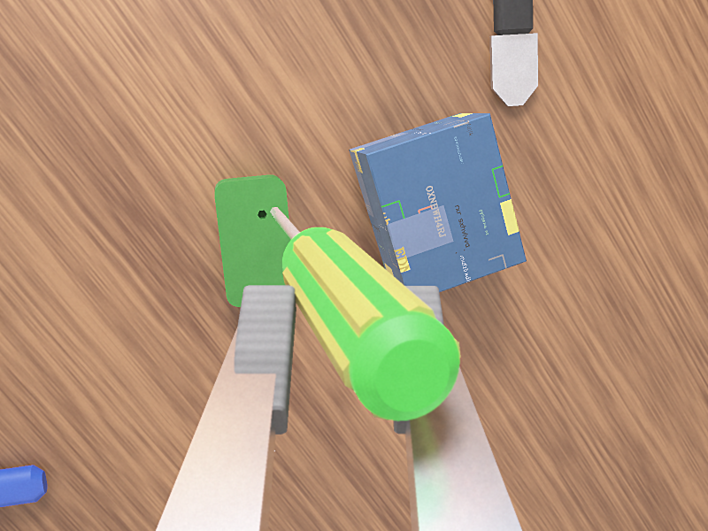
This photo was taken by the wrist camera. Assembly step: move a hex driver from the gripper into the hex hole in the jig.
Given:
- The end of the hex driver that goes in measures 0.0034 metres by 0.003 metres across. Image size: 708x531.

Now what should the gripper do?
Tilt the hex driver's rear end 3.8 degrees left and 2.6 degrees toward the top of the picture, pivoting on its tip. Roll it 2.8 degrees counterclockwise, as seen from its rear end. Move the hex driver 1.7 mm left and 7.5 mm toward the bottom of the picture. Then guide it straight in.

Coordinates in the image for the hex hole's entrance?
[262, 214]

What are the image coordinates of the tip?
[274, 211]

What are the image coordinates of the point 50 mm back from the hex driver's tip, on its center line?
[300, 242]

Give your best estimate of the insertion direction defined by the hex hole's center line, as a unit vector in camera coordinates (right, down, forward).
[-0.18, -0.20, 0.96]

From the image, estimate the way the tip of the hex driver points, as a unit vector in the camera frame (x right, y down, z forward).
[-0.25, -0.25, 0.94]

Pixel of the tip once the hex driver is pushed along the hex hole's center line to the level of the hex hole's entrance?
[265, 196]
